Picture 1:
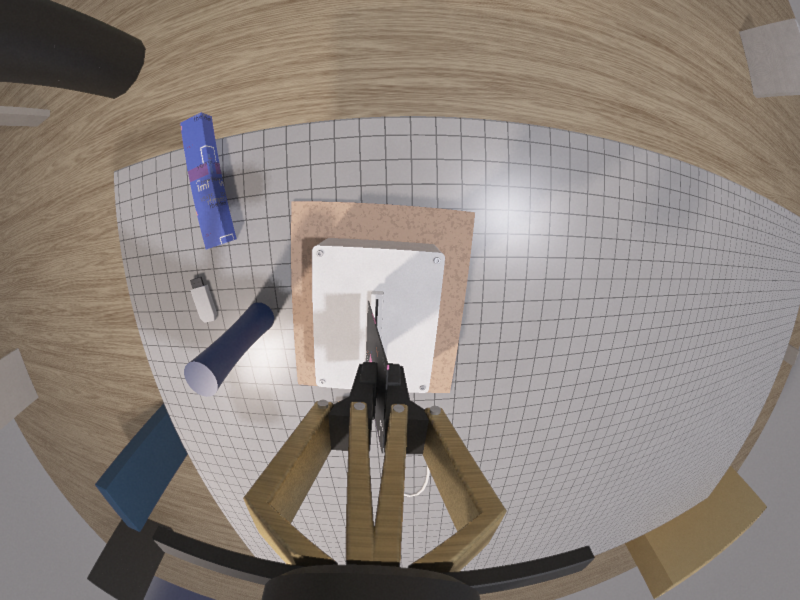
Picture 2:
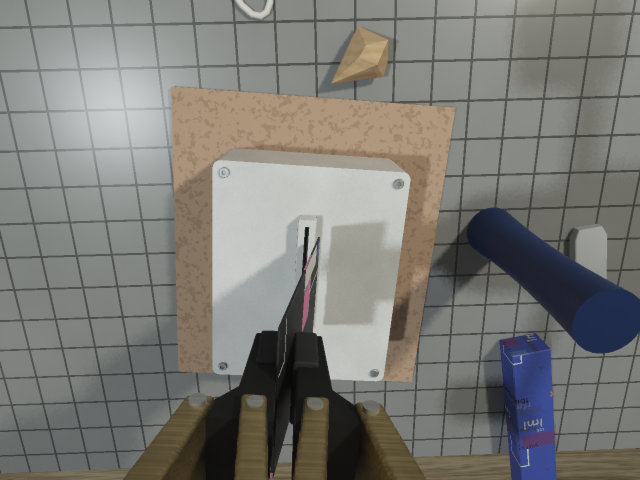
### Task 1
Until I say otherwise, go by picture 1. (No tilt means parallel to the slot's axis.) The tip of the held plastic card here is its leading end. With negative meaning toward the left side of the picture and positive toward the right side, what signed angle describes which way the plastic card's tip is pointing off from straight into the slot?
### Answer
-9°
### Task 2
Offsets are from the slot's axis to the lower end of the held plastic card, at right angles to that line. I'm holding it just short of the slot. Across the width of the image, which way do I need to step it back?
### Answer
To the right.
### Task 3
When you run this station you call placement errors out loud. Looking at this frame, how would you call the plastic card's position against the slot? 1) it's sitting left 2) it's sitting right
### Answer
1
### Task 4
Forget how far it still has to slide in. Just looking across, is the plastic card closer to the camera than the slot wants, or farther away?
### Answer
closer
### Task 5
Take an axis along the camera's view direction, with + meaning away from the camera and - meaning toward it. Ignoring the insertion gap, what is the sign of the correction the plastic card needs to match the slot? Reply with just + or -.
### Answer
+
